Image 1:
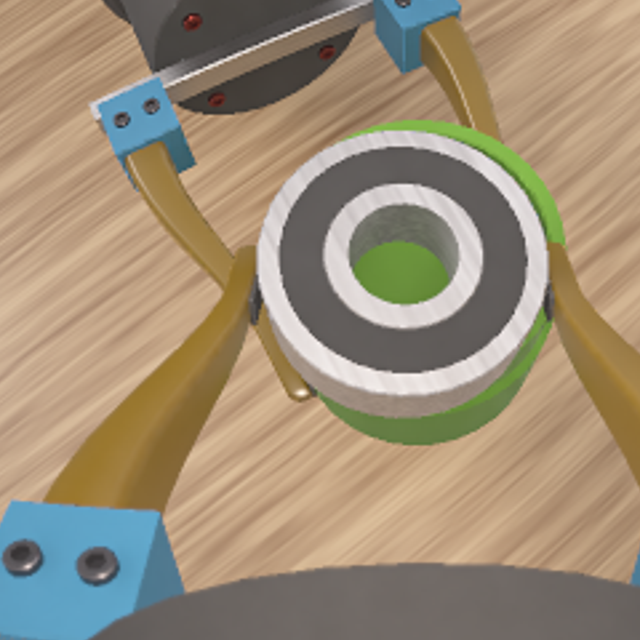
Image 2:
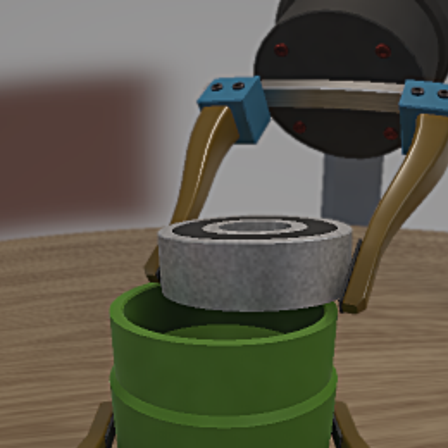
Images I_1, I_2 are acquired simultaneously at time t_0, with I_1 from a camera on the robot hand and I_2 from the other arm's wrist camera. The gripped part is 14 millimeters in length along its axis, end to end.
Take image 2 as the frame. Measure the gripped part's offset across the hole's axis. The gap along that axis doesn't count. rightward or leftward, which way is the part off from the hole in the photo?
rightward
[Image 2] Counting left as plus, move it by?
8 mm
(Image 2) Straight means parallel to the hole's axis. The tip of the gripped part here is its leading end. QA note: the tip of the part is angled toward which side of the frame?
Right
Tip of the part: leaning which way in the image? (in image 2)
Right
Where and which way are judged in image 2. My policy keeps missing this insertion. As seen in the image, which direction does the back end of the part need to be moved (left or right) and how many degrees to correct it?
Right, 3 degrees
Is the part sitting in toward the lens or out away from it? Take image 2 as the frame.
out
